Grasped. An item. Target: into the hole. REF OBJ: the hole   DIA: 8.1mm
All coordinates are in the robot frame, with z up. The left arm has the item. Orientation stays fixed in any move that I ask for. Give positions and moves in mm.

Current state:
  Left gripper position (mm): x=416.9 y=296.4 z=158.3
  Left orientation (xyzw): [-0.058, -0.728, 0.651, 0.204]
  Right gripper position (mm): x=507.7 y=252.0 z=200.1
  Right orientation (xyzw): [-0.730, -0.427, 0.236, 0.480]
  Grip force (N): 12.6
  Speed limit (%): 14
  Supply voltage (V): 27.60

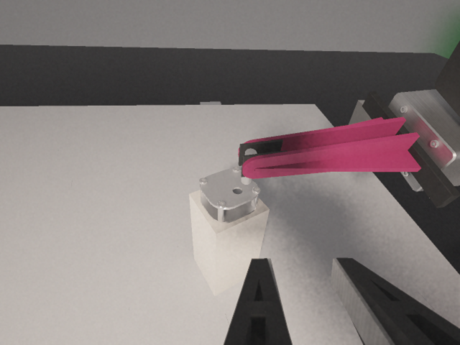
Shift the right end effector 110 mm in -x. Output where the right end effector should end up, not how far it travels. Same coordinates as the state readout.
x=397.7 y=252.0 z=200.1
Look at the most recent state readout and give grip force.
12.6 N
